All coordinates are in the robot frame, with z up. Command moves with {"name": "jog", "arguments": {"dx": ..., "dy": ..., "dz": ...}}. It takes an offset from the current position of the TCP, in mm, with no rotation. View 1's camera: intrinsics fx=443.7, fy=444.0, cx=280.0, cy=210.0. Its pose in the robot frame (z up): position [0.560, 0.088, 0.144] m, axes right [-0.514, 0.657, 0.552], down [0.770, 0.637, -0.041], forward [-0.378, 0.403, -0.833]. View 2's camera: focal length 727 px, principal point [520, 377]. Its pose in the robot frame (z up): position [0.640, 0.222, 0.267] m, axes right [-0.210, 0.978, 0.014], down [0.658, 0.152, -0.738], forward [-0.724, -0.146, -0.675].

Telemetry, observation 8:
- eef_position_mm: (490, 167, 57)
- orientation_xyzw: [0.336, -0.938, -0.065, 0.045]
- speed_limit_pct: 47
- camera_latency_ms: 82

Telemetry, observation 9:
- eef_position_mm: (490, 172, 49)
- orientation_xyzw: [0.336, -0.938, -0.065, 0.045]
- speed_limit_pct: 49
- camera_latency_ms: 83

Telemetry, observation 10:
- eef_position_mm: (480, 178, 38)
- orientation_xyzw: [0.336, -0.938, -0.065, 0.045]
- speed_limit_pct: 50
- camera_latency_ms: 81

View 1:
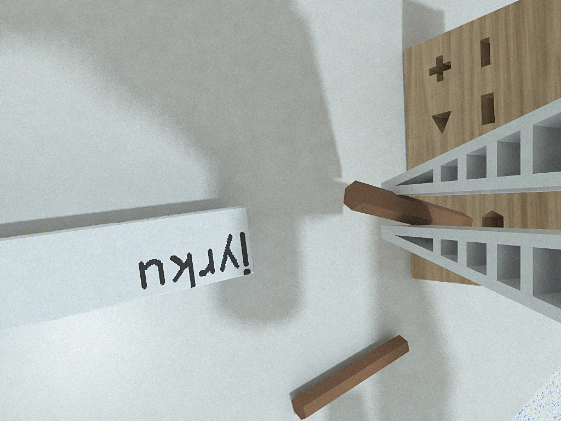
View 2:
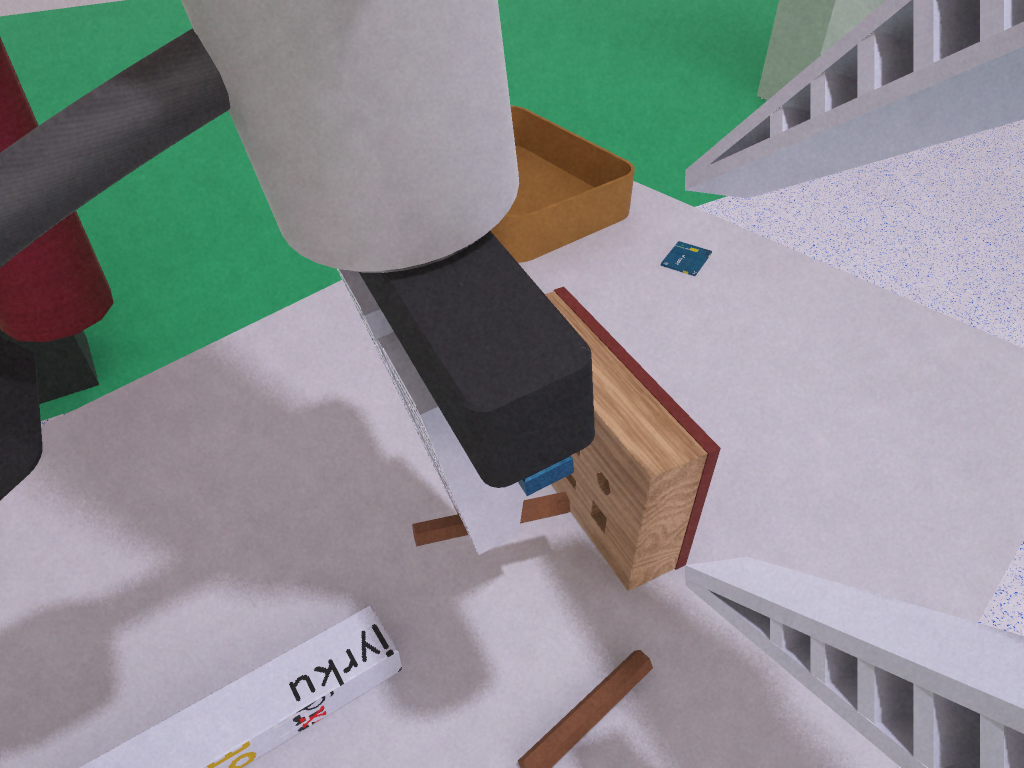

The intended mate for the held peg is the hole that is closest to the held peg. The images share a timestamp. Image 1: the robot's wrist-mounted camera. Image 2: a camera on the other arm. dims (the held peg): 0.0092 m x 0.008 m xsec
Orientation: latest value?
[0.336, -0.938, -0.065, 0.045]
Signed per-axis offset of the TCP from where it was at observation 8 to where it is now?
(-10, 11, -19)
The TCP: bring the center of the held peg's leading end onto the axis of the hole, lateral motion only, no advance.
{"name": "jog", "arguments": {"dx": 0, "dy": 0, "dz": 2}}
